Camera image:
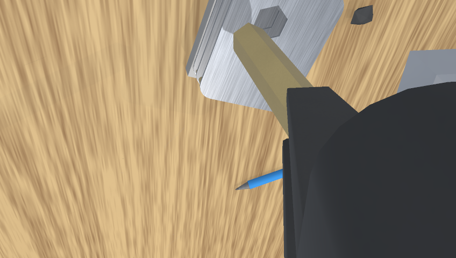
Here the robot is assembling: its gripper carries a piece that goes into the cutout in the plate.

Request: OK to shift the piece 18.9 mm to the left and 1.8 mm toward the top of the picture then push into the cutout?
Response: No. That move goes the wrong way. Twist the piece 24° clockwise, as seen from its rear end. Move the piece 18.9 mm to the right and 1.8 mm toward the top of the picture. Then slide it straight in.
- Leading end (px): (248, 39)
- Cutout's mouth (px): (270, 23)
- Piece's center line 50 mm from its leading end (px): (281, 84)
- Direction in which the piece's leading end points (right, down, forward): [-0.26, -0.62, 0.74]
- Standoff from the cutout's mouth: 16.1 mm
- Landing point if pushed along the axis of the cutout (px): (240, 28)
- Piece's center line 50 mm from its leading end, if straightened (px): (278, 83)
